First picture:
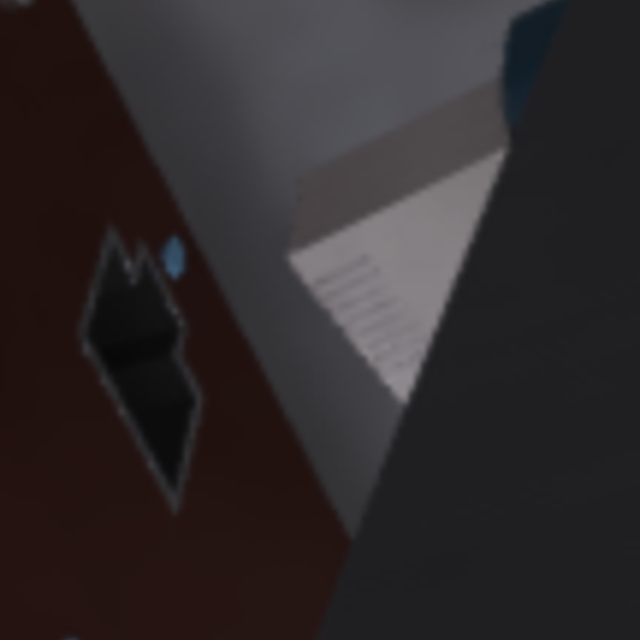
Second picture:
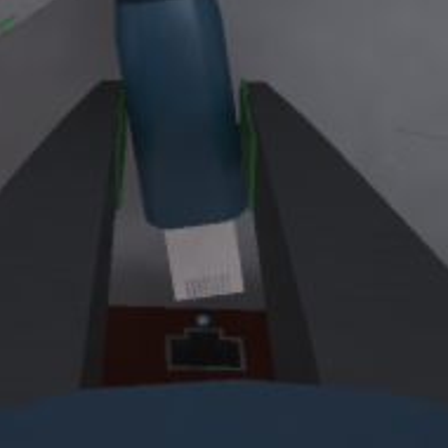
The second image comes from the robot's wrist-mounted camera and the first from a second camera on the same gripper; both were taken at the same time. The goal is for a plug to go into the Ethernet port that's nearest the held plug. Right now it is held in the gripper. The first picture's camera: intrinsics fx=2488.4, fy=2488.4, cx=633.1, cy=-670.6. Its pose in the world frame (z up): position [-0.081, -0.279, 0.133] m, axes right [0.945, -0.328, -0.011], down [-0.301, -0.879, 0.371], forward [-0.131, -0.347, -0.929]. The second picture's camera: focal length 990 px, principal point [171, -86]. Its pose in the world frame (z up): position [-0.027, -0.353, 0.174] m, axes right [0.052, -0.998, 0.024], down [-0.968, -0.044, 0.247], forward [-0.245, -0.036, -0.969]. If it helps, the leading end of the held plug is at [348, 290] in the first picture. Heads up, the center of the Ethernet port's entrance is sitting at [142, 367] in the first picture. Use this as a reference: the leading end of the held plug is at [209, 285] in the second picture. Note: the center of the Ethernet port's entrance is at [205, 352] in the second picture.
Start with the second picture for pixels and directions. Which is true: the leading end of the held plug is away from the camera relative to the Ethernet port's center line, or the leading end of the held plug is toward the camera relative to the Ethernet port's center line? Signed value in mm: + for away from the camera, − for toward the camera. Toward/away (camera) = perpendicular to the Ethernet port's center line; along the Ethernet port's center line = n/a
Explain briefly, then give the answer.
The second picture: tip at [209, 285], Ethernet port at [205, 352]
The first picture: tip at [348, 290], Ethernet port at [142, 367]
Let g be the gap along the axis, d the offset away from the second picture's camera, and s the offset to the right in the second picture
s ≈ -0.1 mm
In the second picture it looks 10.6 mm out along the axis: 0.79 g + 0.61 d = 10.6
In the first picture it looks -1.1 mm across the axis (down is positive): -0.56 d + 0.83 s = -1.1
Solving: g = 12.0 mm, d = 1.8 mm
Answer: 1.8
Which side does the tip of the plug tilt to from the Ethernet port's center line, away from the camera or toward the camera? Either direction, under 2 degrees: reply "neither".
neither
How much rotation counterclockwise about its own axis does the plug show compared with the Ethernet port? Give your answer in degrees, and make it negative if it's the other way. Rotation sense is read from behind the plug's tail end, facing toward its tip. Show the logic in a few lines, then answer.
Across its tip, its midline runs from [175, 290] to [242, 281]
Matched to the Ethernet port, that would run from [175, 290] to [242, 280]
So it's rolled about 1° clockwise
Answer: -1
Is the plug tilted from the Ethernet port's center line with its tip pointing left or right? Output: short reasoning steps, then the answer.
Tip at [209, 285]
50 mm back along its center line: [166, 11]
If it were straight, that would be at [228, 11]
The difference has a component of 62.2 px left
At about 6.24 px/mm, that's 62.2 / 6.24 = 10.0 mm
Its tail end leans asin(10.0 / 50) = 12° that way, so its tip points right
Answer: right
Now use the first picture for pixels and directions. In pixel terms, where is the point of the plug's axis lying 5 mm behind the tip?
[424, 252]
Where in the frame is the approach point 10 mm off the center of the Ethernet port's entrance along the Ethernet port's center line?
[310, 322]
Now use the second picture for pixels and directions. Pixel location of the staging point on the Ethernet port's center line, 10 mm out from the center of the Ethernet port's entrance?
[208, 302]
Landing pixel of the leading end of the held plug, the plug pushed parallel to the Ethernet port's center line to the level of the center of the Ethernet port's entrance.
[205, 345]
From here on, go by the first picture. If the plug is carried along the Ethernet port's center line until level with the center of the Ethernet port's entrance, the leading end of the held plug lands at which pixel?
[149, 344]
